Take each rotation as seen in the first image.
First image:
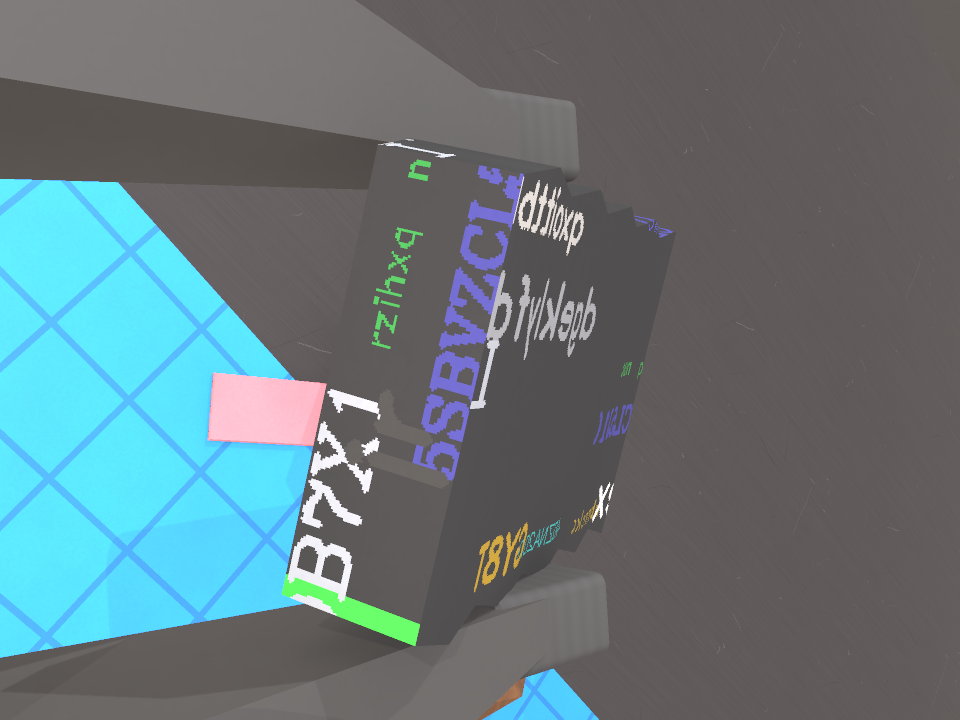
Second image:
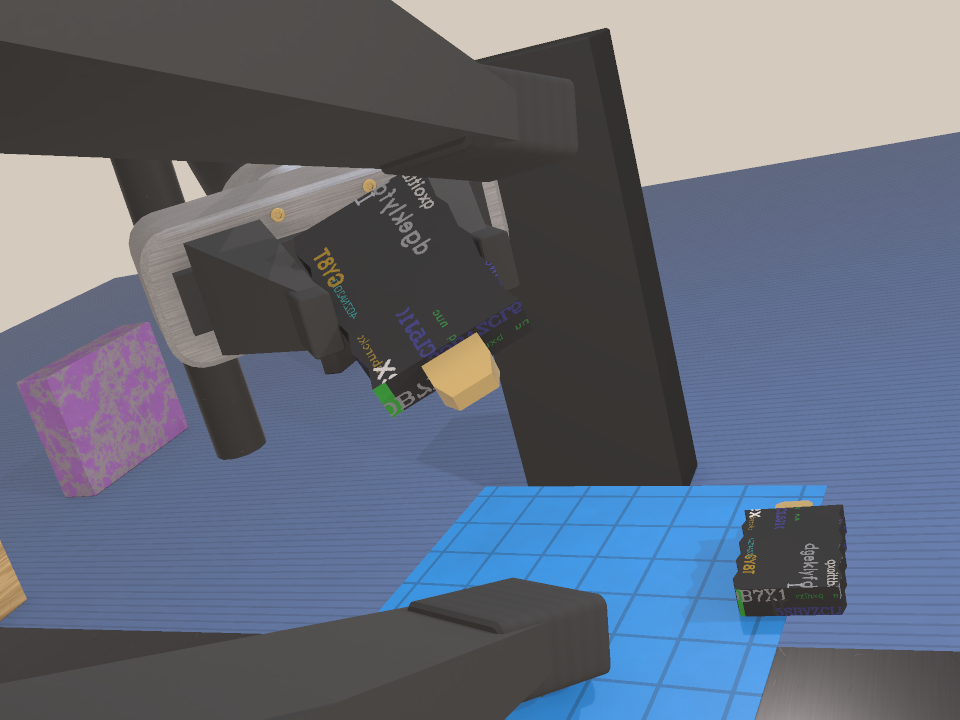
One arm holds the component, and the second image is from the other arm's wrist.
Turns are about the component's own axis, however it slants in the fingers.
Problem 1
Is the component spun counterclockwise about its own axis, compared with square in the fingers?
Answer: No

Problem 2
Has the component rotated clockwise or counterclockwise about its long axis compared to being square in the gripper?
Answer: Clockwise
